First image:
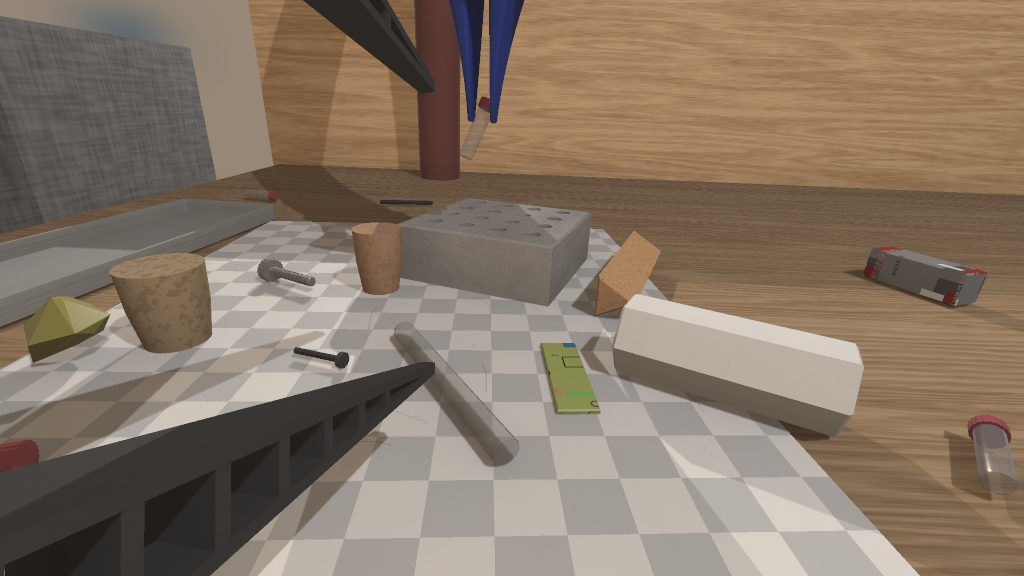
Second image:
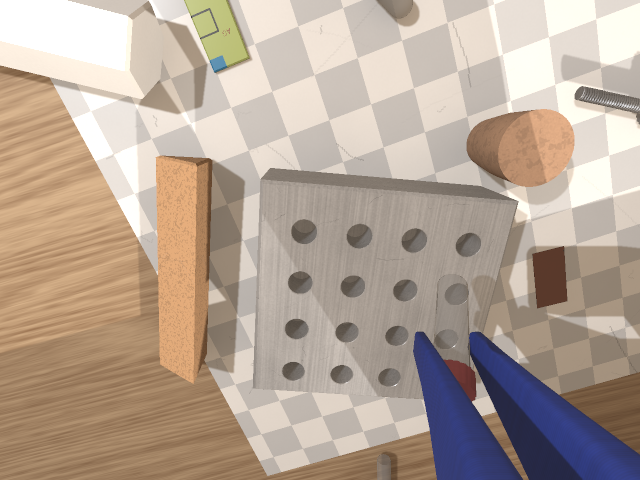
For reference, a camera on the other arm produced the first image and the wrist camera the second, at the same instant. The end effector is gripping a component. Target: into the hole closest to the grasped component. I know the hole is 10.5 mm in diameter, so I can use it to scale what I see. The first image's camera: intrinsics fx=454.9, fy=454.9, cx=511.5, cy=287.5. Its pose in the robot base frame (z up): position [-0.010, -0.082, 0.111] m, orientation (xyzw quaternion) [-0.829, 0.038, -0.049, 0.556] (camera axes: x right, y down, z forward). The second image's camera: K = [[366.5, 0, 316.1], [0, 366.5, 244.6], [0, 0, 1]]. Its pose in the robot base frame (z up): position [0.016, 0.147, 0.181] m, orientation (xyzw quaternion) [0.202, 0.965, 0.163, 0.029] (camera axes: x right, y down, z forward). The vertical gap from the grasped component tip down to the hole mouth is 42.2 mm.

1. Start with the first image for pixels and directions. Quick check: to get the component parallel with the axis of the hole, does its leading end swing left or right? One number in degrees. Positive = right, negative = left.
24
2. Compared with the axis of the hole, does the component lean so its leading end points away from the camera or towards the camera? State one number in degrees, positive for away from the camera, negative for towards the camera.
-14
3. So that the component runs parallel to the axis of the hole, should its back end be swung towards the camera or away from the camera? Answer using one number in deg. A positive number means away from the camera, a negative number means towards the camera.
-14
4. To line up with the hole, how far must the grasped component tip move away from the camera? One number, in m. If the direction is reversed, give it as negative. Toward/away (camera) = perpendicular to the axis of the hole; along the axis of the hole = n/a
0.000
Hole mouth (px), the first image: [466, 224]
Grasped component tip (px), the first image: [465, 157]
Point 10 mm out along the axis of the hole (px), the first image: [466, 209]
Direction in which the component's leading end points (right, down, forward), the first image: [-0.41, 0.91, 0.10]
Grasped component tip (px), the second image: [452, 283]
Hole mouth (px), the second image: [414, 240]
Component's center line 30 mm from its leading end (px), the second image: [451, 368]
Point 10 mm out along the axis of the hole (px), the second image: [421, 249]
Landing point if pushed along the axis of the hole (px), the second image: [415, 240]
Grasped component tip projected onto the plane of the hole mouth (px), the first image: [465, 224]
